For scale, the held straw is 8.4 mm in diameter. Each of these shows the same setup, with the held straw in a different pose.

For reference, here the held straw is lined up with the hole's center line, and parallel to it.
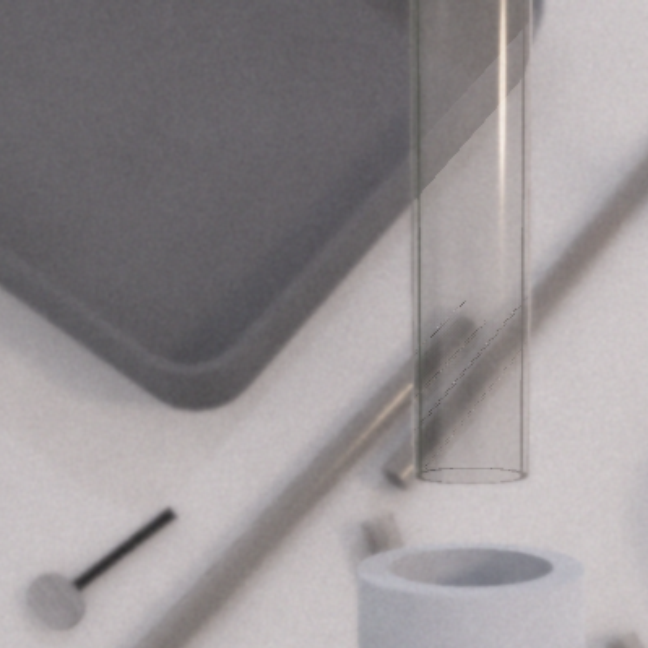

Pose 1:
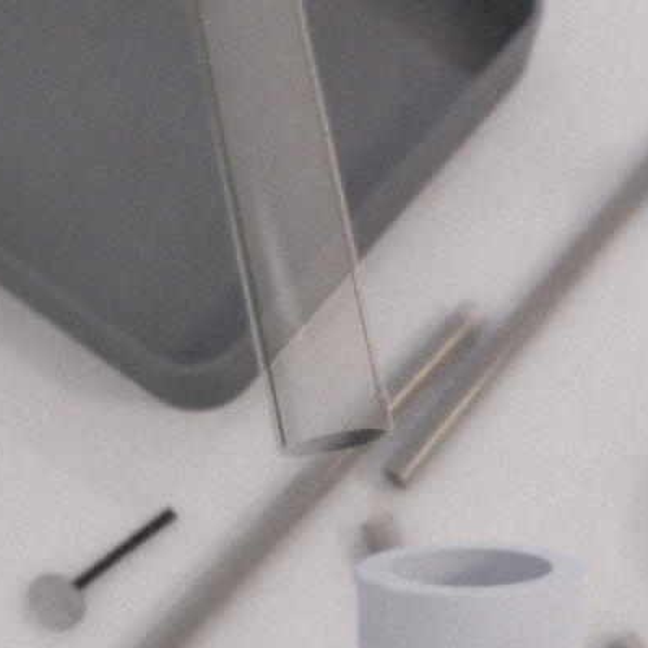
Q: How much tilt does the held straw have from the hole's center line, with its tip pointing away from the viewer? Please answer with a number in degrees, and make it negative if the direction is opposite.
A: -15.7

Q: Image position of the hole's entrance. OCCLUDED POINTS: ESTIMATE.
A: (470,566)

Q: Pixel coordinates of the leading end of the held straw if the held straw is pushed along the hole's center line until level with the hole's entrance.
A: (338,567)

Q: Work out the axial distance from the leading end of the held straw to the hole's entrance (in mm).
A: 9.1 mm

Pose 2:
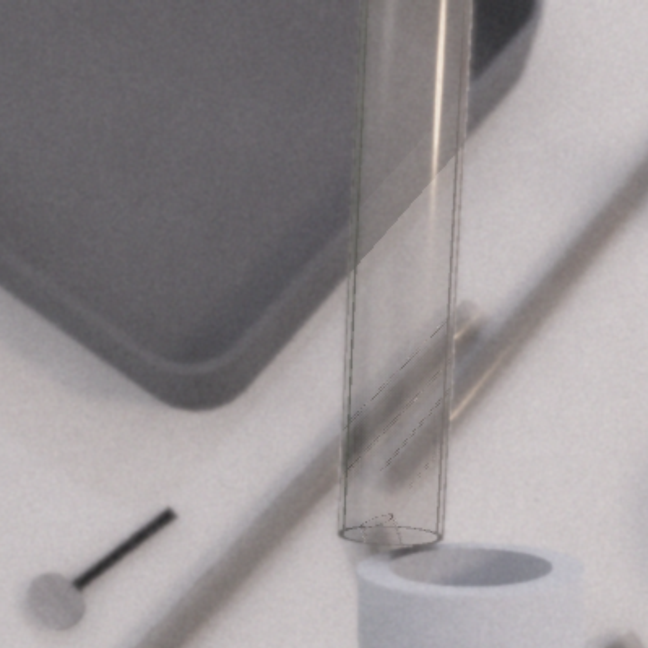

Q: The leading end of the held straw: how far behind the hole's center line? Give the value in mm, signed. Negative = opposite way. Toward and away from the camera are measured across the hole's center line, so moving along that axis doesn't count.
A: 5.7

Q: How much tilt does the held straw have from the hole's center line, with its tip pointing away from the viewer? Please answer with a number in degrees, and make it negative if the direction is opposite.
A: -1.2

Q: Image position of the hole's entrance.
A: (470,566)

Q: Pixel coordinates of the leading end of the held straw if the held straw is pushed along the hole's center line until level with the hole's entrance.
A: (390,549)

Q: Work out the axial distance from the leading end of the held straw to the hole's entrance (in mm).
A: 1.1 mm

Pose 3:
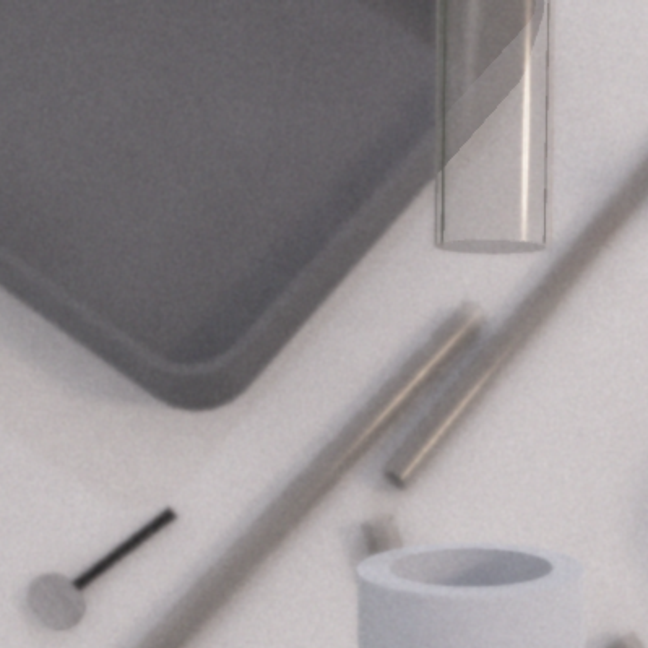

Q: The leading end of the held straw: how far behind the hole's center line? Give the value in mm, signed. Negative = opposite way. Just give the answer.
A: 1.0

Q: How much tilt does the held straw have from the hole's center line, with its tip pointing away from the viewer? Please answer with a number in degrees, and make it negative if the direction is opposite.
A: -2.4

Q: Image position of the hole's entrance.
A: (470,566)

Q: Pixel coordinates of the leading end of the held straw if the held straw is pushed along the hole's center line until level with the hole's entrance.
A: (492,562)

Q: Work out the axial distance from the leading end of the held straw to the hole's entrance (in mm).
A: 22.9 mm

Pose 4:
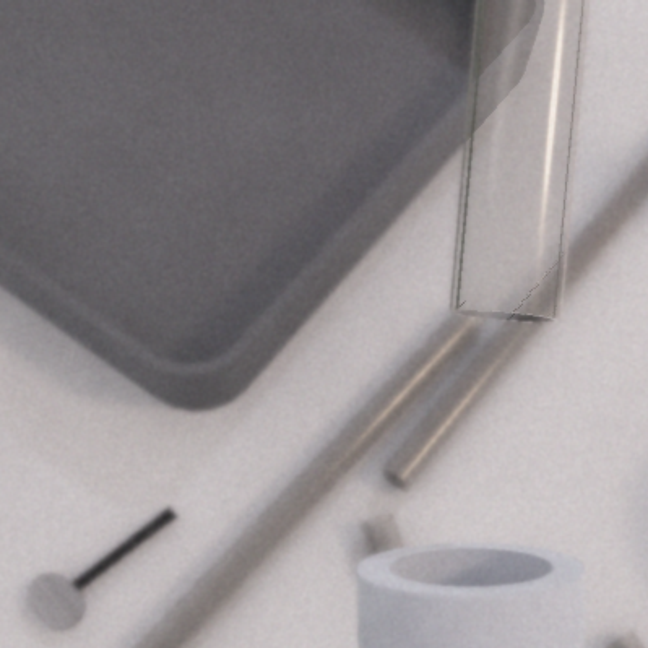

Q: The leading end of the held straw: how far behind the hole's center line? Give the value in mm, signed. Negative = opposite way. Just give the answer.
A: 4.0

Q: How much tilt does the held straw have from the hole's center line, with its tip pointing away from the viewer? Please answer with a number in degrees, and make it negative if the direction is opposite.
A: -3.4

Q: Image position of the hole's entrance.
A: (470,566)

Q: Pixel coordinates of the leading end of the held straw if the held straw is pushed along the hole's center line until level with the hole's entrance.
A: (504,554)

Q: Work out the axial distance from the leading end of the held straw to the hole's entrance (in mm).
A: 18.0 mm

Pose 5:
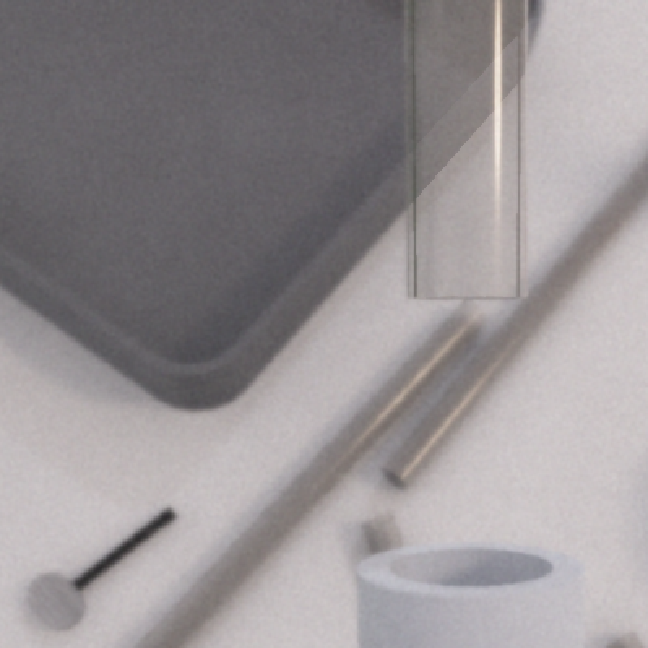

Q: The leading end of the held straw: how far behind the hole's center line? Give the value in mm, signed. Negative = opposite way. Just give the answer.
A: -0.1

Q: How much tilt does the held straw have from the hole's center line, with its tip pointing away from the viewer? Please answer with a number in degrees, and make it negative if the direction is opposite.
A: 0.0

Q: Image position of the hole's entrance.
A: (470,566)

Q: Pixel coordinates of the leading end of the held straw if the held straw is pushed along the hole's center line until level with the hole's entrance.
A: (467,566)

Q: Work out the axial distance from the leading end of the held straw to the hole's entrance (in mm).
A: 19.2 mm

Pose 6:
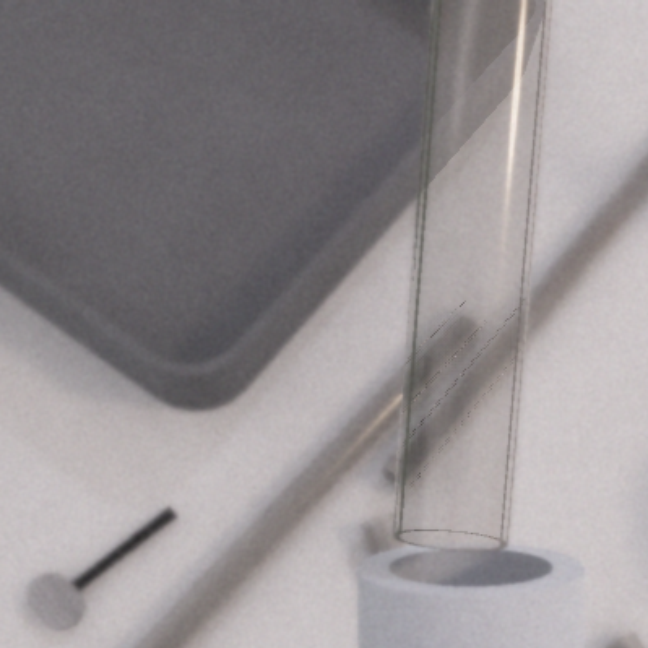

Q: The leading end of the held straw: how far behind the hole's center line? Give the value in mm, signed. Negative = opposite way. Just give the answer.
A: -0.9

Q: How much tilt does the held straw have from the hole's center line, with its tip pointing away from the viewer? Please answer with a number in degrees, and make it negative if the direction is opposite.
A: -2.5

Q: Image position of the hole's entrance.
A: (470,566)

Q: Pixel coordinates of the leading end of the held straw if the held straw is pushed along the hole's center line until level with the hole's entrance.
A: (450,569)

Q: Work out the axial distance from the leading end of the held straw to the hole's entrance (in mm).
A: 2.1 mm

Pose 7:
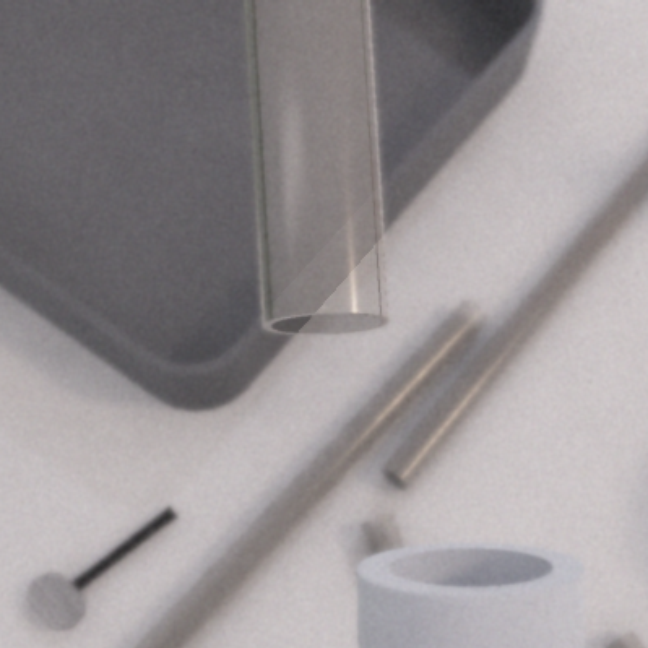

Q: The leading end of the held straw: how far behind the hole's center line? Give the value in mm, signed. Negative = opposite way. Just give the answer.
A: -3.3

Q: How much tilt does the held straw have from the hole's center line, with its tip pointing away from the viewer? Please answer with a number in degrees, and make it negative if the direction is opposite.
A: -9.3

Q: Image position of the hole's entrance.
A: (470,566)

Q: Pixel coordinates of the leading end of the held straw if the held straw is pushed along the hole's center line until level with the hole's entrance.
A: (330,579)

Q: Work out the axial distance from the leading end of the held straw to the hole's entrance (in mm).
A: 17.4 mm
